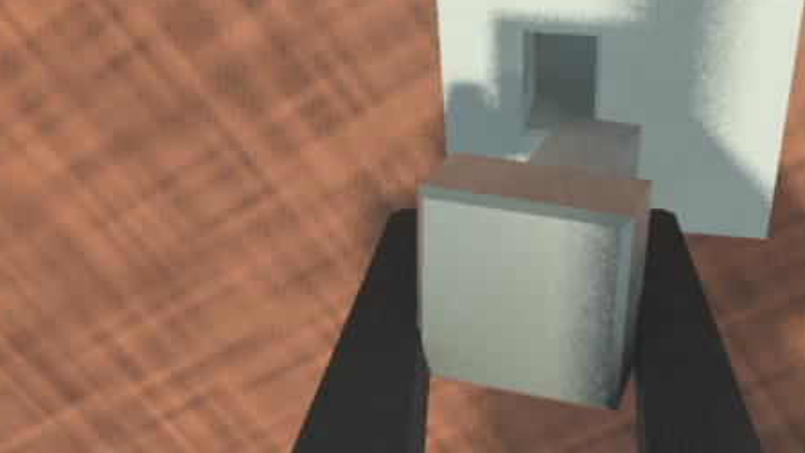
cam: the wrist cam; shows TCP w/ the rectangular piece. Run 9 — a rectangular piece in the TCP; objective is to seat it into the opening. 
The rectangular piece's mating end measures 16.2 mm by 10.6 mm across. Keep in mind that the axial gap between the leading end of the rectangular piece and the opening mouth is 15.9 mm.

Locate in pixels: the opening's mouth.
x=558, y=86

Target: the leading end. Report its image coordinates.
x=599, y=175

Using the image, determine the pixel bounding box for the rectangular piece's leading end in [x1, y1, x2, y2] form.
[559, 115, 641, 234]

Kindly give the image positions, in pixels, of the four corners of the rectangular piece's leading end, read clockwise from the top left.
x=566, y=115, x=641, y=125, x=632, y=234, x=559, y=223

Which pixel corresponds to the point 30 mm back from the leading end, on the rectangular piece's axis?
x=541, y=264

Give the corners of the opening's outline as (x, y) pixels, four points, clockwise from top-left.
x=521, y=33, x=596, y=38, x=593, y=136, x=522, y=131

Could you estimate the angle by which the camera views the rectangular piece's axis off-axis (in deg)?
24°

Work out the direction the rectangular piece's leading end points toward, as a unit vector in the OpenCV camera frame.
[0.25, -0.35, 0.90]

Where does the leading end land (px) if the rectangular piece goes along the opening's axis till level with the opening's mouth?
x=609, y=118

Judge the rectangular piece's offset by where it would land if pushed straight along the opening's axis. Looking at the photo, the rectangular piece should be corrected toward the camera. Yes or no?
Yes

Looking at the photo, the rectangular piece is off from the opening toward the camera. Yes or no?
No

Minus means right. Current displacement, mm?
-9 mm

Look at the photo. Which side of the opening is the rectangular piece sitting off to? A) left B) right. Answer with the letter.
B

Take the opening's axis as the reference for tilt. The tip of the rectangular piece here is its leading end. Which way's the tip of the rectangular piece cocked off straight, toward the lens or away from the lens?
Away

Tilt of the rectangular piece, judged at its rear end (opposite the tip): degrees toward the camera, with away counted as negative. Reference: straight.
11°

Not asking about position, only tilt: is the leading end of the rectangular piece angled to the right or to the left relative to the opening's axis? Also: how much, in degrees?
Right, 10°
